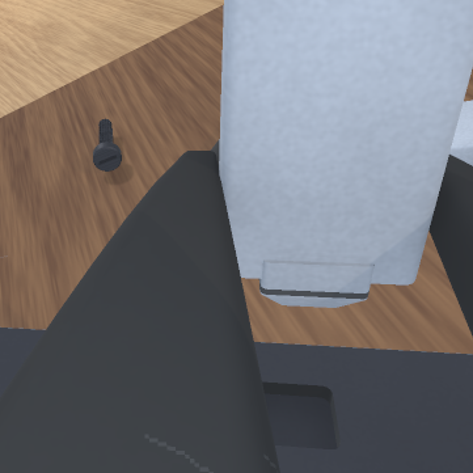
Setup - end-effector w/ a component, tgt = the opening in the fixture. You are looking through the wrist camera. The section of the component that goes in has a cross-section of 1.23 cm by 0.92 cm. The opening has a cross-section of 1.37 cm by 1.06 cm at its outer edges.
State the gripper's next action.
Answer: It's lined up and straight, so slide it straight in.
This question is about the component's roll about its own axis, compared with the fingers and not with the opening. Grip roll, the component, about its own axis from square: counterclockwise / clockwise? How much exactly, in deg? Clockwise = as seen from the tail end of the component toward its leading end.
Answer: 7° clockwise
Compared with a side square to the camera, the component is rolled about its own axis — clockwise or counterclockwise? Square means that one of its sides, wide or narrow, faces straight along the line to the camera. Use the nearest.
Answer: Counterclockwise
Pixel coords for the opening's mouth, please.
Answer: [288, 413]
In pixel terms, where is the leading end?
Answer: [306, 291]
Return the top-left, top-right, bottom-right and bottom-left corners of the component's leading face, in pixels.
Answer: [277, 275], [332, 278], [337, 308], [280, 305]
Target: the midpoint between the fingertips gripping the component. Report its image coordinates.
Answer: [313, 166]
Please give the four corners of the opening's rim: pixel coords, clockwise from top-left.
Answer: [240, 380], [331, 386], [342, 450], [242, 442]
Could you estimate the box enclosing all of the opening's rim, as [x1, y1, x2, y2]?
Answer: [240, 380, 342, 450]
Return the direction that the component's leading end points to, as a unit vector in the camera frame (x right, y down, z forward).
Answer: [0.07, 0.82, 0.57]
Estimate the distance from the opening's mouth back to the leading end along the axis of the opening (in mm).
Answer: 25.0
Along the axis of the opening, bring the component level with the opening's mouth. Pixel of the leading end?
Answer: [289, 412]
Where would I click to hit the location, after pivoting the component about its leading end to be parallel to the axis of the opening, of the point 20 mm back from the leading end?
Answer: [324, 160]
